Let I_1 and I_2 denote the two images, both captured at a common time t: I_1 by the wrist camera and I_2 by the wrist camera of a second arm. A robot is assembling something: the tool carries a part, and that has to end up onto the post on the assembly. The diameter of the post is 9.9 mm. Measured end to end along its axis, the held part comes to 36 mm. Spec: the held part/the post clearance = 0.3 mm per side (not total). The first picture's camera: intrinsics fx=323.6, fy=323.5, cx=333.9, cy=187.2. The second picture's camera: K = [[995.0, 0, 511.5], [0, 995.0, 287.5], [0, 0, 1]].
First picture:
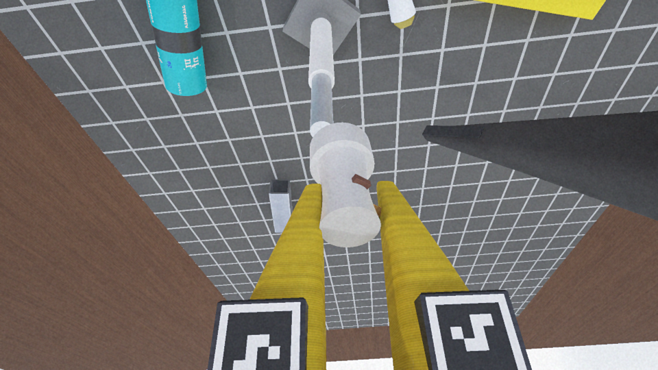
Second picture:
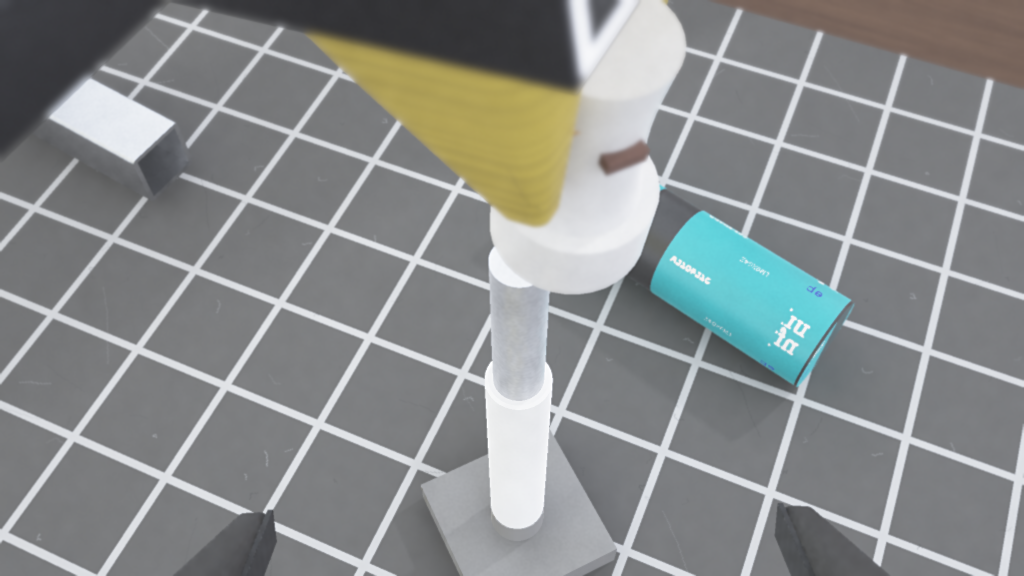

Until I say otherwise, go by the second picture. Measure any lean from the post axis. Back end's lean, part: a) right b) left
a
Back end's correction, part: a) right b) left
b
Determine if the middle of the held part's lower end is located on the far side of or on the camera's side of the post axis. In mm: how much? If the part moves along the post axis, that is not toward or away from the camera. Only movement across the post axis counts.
10 mm to the camera's side
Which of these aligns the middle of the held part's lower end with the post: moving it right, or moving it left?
left
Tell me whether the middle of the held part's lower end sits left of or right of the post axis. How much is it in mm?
7 mm right
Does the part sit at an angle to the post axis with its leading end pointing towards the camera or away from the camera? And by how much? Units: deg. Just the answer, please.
3.9 deg away
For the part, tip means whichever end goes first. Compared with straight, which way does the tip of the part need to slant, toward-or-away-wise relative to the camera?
Toward the camera
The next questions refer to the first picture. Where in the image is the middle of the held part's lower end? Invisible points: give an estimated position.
[339, 148]
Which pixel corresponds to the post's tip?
[321, 131]
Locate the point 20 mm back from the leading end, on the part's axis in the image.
[344, 187]
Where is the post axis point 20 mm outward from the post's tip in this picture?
[322, 163]
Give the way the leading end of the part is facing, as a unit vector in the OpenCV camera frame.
[-0.06, -0.67, 0.74]
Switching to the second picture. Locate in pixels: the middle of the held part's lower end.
[567, 227]
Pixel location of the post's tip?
[519, 261]
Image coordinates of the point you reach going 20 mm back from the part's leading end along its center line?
[586, 134]
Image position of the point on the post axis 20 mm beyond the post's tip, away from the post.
[520, 181]
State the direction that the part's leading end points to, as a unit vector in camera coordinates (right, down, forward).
[-0.06, 0.48, 0.87]
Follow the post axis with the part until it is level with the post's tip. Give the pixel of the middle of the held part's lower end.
[560, 319]
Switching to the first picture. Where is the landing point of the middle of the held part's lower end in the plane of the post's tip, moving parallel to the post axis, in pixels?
[337, 108]
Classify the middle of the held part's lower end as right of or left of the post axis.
right
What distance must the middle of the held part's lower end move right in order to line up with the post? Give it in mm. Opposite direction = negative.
-7
